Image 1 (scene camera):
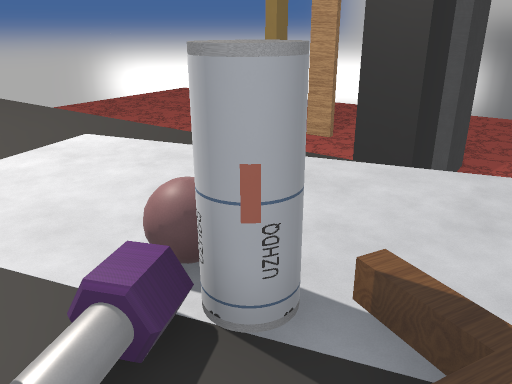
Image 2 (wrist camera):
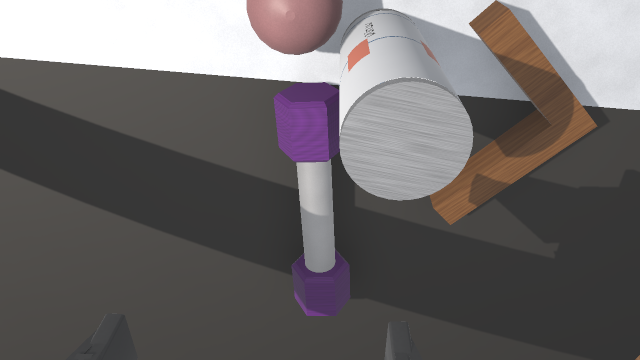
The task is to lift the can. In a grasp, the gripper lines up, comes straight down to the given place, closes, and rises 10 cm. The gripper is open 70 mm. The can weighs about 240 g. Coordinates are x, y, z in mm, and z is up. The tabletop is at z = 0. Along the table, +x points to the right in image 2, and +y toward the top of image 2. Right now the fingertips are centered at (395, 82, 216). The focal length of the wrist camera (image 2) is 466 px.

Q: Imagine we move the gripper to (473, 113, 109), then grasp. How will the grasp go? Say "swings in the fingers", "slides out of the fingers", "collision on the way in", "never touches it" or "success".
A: collision on the way in

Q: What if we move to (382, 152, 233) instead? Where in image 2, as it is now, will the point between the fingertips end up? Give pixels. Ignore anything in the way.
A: (137, 130)

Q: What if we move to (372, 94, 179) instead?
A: (202, 222)
